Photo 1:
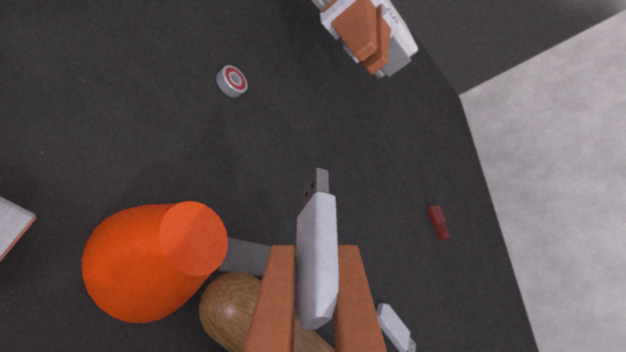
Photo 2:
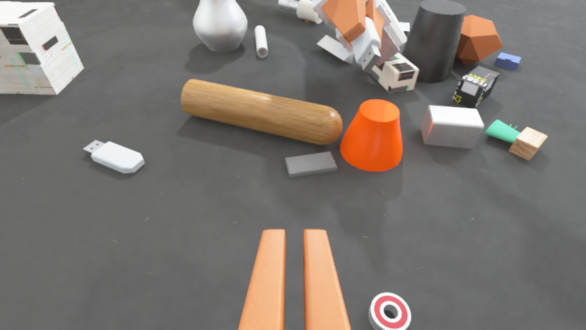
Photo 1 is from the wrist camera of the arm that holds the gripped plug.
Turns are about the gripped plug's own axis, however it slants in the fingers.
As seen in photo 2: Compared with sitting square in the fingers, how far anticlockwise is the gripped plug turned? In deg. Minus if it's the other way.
23
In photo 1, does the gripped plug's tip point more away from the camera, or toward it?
Away
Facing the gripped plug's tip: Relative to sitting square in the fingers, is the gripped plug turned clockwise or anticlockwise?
Anticlockwise
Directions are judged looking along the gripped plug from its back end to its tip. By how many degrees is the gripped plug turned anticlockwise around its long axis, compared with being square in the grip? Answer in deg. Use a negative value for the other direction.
-23
